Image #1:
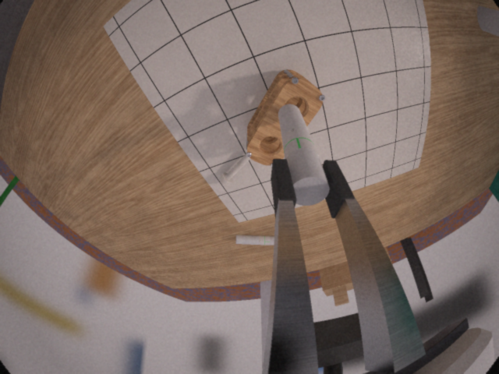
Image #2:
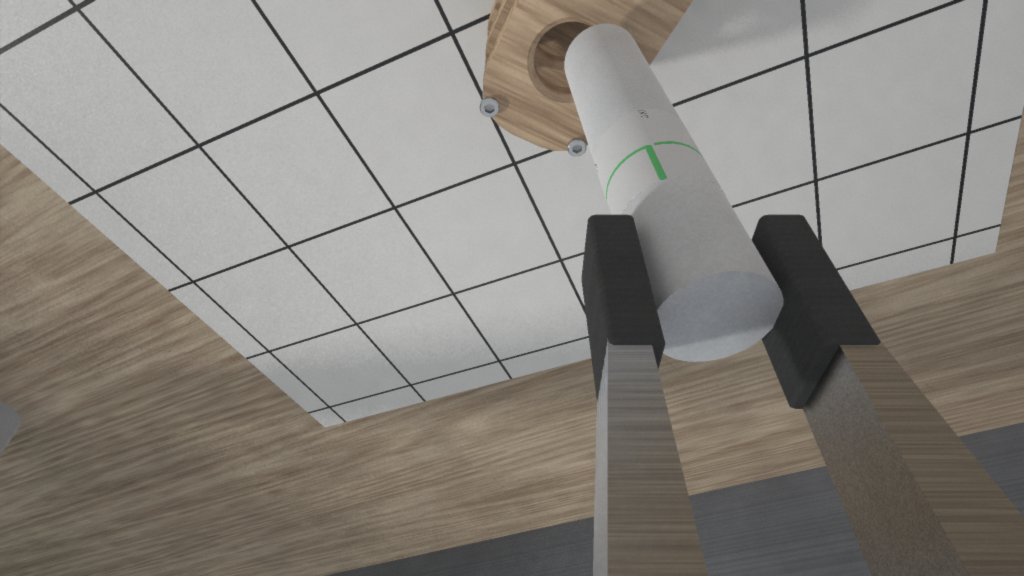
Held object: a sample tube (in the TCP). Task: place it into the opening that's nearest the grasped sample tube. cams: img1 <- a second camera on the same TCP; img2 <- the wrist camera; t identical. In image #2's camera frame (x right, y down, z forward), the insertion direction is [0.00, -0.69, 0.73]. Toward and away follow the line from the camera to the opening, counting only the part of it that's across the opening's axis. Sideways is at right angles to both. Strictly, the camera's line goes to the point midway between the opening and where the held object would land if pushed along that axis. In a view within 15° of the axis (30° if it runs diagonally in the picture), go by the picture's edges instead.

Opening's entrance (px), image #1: x=296, y=108
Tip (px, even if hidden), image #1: x=289, y=114
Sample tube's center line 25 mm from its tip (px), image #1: x=292, y=126
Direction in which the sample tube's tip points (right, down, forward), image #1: [0.07, -0.68, 0.73]
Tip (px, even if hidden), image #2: x=600, y=60
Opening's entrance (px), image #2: x=570, y=62
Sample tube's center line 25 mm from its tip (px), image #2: x=619, y=102
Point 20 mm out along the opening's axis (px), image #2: x=576, y=93
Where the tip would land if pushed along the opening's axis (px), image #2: x=597, y=50
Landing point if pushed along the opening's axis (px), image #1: x=287, y=111
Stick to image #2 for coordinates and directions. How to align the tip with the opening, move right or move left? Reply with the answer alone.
Left
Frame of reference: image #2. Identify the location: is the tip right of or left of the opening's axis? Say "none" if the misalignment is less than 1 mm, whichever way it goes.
Right
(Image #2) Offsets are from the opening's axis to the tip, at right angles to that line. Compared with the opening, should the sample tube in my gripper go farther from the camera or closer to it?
It should go farther from the camera.
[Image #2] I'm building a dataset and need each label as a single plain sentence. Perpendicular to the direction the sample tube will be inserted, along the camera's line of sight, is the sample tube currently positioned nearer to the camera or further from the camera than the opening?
It is positioned nearer to the camera.
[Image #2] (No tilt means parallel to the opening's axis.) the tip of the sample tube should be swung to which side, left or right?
right
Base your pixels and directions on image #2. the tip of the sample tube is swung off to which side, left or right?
left
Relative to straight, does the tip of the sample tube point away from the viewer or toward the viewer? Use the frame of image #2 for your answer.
toward
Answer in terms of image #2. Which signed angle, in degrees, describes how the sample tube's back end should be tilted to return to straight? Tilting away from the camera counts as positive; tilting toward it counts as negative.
-2°
